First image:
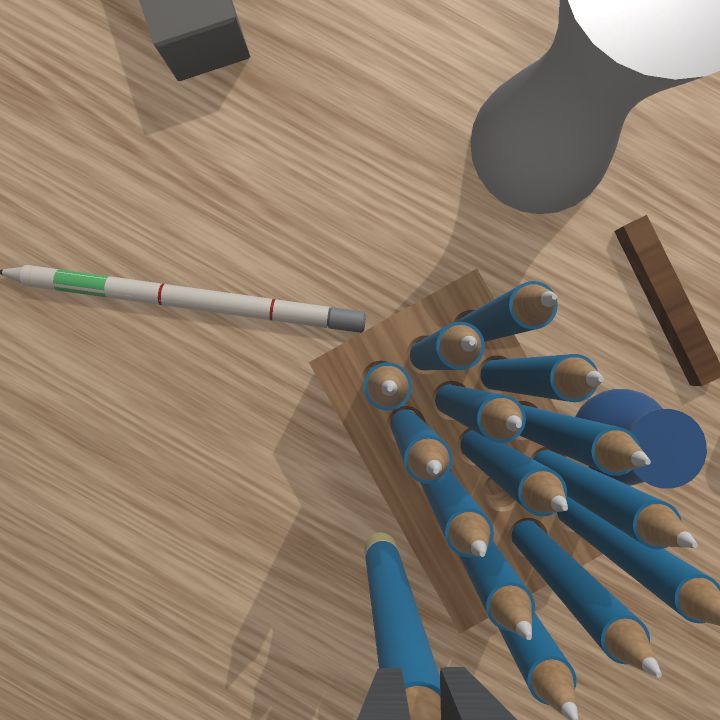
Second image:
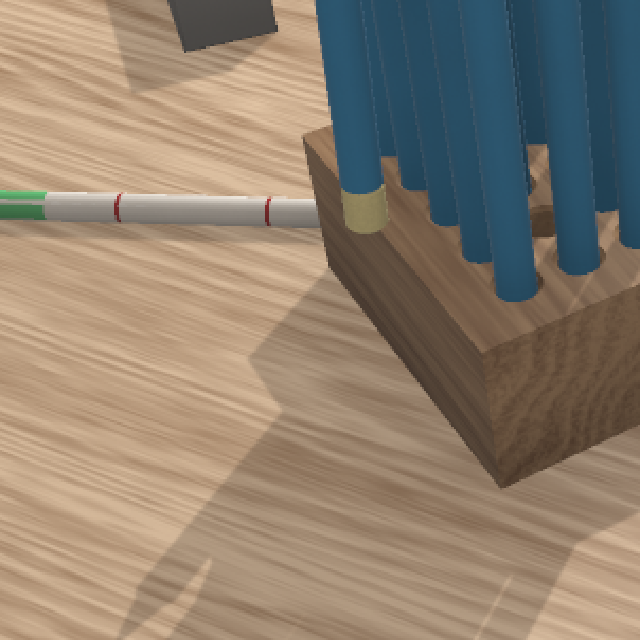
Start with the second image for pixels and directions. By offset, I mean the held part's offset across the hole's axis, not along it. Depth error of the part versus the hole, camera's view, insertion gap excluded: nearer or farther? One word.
nearer
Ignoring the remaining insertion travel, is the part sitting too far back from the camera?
No.
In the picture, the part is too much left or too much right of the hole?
Too much left
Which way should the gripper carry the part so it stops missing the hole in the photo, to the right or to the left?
It should carry it to the right.
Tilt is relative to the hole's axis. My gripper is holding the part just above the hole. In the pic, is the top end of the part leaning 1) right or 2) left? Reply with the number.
1
